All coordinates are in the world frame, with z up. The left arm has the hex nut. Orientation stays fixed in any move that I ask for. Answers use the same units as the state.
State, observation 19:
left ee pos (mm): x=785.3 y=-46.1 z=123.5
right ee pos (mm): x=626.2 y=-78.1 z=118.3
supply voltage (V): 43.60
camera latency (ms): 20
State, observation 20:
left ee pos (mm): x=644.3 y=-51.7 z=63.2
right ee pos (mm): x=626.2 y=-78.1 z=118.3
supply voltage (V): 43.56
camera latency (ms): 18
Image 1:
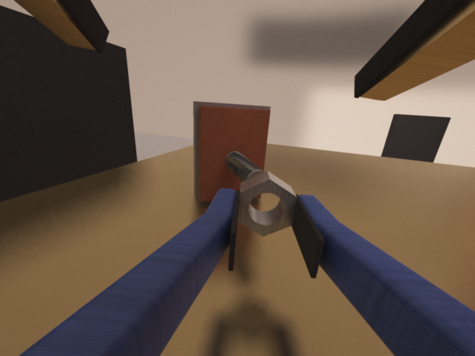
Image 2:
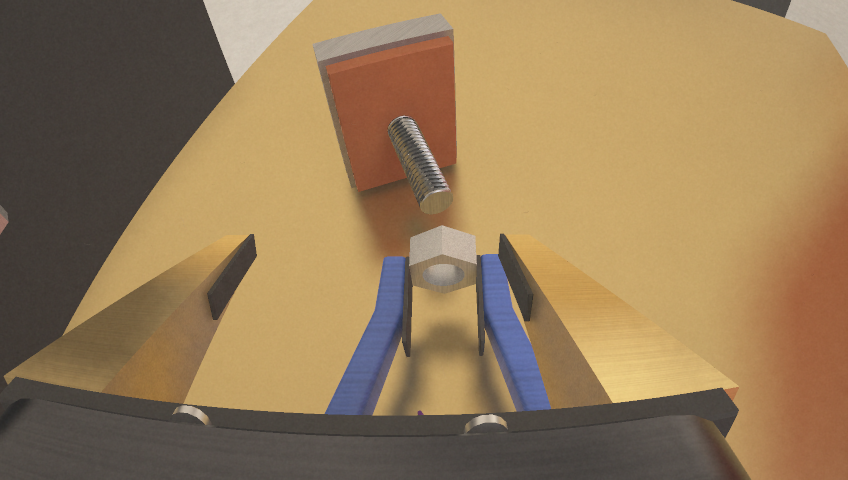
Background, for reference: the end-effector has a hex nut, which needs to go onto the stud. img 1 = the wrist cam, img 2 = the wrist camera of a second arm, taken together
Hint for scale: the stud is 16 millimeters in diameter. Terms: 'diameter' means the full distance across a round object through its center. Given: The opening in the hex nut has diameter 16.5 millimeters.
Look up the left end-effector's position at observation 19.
x=785.3 y=-46.1 z=123.5
